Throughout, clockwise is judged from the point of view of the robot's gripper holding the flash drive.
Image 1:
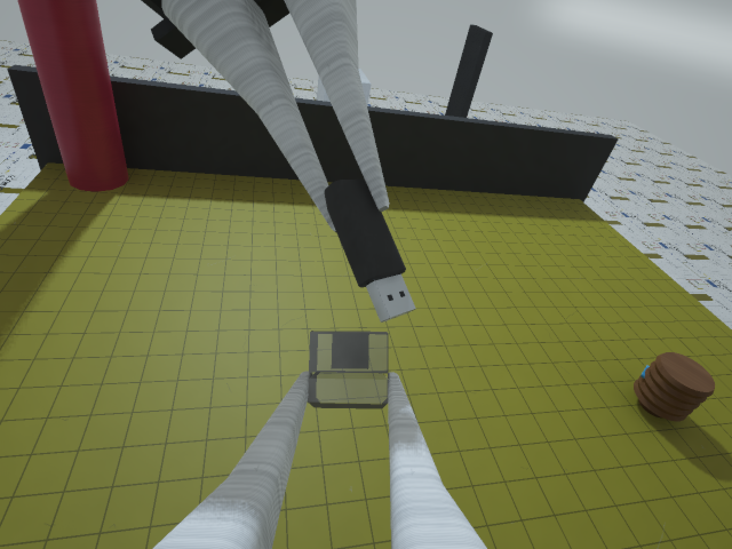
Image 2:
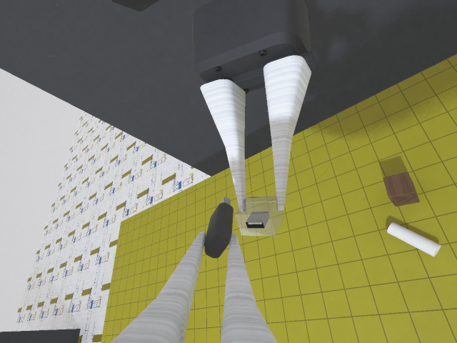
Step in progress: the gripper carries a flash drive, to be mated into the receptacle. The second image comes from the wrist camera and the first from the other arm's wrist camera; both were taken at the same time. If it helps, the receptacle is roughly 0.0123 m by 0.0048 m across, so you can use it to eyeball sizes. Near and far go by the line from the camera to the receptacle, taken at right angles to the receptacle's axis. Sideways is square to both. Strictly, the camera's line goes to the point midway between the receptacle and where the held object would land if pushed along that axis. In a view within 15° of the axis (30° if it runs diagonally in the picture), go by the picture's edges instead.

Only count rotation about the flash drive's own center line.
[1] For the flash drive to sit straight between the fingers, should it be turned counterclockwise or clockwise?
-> counterclockwise
